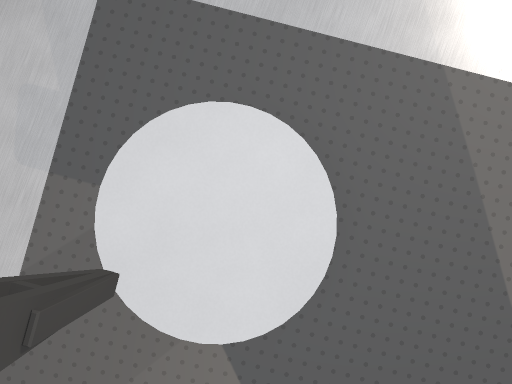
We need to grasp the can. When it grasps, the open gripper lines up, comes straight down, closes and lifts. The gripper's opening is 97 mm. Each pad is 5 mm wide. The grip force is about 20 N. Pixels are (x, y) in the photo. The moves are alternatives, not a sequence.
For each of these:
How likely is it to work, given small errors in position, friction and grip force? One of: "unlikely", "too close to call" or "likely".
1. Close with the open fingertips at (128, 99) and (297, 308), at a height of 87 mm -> likely
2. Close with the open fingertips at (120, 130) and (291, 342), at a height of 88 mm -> likely
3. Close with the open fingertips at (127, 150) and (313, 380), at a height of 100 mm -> too close to call
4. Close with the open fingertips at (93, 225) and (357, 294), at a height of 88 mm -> likely
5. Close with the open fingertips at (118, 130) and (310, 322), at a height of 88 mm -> likely
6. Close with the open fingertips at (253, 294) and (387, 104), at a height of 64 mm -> unlikely
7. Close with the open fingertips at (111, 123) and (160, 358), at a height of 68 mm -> unlikely
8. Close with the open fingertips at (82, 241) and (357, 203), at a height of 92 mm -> likely
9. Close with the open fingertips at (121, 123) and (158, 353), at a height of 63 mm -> unlikely
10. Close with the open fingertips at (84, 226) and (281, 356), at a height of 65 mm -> unlikely
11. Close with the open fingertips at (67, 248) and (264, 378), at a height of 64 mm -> unlikely
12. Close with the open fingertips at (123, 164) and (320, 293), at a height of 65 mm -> likely
